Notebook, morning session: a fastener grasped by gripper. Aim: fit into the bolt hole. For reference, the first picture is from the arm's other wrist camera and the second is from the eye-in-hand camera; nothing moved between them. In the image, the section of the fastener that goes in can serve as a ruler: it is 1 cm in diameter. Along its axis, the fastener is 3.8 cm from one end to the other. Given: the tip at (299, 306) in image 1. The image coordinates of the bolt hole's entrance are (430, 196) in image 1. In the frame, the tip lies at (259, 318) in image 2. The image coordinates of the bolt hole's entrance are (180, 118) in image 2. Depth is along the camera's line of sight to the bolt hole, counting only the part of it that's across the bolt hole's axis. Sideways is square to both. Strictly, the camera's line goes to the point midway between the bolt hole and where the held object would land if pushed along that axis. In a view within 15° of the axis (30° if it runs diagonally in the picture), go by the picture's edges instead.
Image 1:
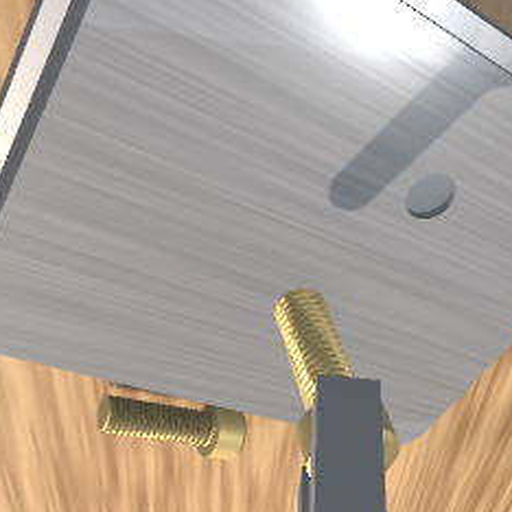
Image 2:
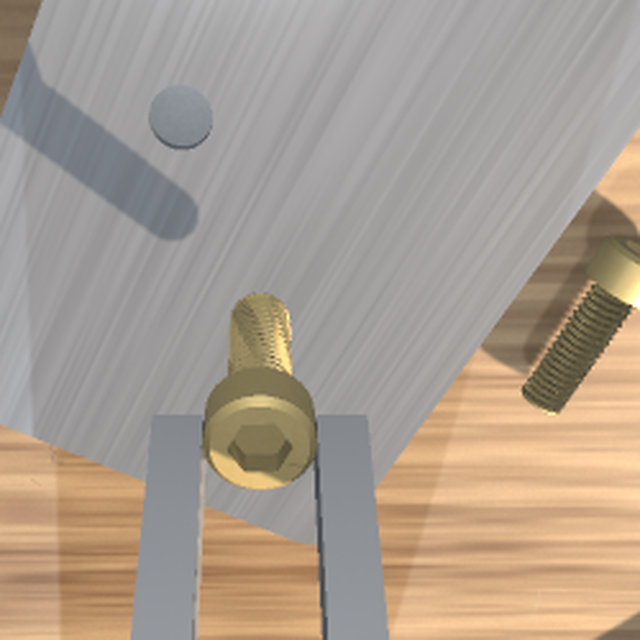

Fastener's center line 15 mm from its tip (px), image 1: (319, 362)
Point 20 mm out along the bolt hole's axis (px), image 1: (467, 260)
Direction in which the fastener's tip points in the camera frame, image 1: [-0.27, -0.75, 0.60]
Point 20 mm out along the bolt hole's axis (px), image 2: (171, 157)
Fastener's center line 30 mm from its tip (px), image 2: (259, 416)
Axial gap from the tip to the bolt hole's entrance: 1.44 cm
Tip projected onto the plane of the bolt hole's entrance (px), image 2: (259, 281)
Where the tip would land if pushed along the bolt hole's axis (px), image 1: (281, 258)
